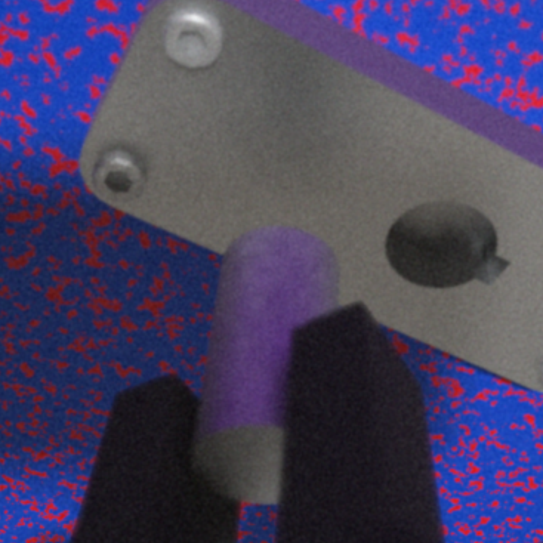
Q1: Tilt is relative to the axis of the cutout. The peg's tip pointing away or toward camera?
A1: toward
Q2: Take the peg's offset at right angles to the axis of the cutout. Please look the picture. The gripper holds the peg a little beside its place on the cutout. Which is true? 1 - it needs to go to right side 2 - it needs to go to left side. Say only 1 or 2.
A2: 1
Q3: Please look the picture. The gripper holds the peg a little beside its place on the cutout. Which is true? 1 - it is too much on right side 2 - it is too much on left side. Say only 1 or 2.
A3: 2
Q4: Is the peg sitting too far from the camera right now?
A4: No
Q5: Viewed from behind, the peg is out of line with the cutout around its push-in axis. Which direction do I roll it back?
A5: Counterclockwise
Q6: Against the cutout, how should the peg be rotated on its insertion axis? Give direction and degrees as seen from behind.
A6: Anticlockwise 32°
